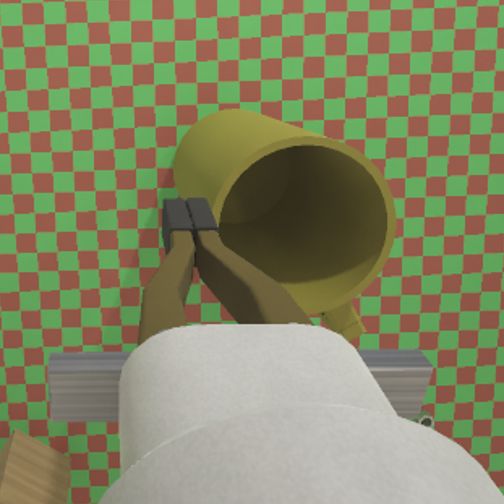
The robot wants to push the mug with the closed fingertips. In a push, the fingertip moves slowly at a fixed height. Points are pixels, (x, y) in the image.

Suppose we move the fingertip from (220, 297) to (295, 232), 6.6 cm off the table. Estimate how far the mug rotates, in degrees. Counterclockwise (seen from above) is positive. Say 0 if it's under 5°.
29
